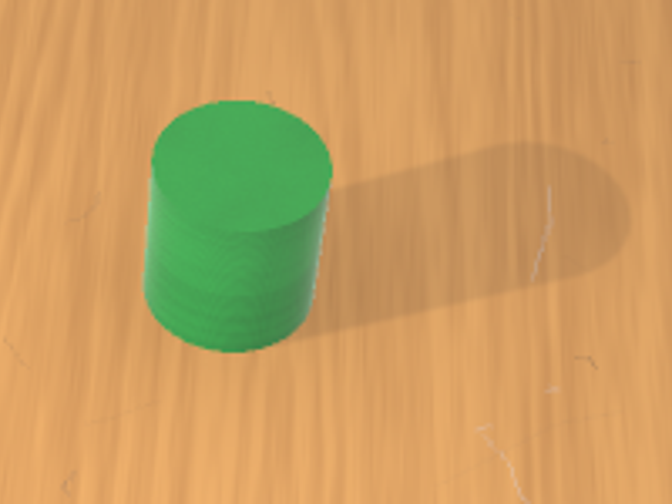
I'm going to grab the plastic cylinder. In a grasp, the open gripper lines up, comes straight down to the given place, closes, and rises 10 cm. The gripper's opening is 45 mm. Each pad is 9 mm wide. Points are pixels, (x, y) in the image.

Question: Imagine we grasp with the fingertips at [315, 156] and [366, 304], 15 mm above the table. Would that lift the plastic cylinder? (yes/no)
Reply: no
